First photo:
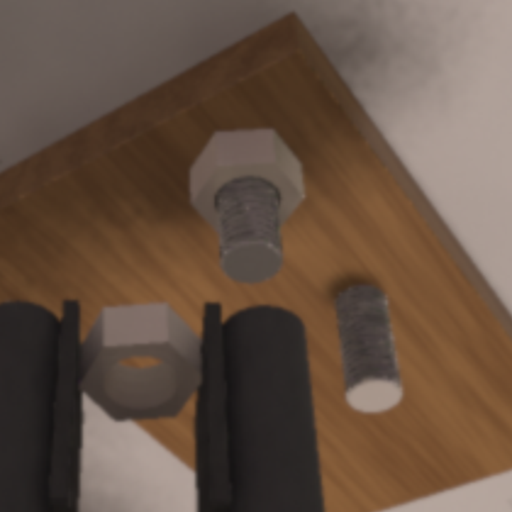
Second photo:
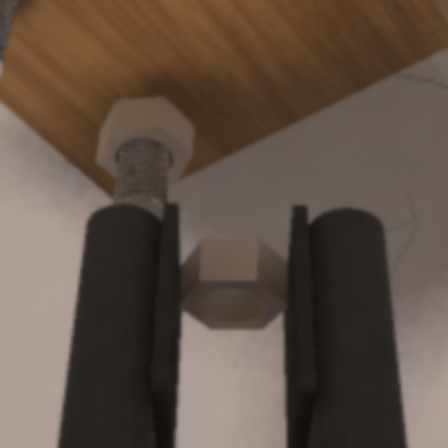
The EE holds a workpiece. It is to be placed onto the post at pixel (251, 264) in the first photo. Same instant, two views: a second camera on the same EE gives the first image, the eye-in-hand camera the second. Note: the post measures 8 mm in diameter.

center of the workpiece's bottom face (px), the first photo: (139, 342)
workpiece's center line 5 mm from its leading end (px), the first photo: (140, 372)
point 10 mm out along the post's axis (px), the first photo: (256, 325)
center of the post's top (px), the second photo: (139, 215)
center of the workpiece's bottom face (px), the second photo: (234, 262)
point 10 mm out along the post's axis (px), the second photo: (134, 269)
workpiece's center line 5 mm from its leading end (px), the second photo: (233, 294)
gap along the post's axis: 10.7 mm
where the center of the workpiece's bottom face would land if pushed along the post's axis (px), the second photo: (235, 204)
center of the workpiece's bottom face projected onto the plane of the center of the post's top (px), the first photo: (140, 276)
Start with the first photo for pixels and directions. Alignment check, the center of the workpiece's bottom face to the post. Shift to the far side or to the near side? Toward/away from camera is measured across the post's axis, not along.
near side
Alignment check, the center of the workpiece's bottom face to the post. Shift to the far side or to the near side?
near side
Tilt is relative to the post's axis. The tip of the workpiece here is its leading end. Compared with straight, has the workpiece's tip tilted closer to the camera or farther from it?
Farther from the camera.
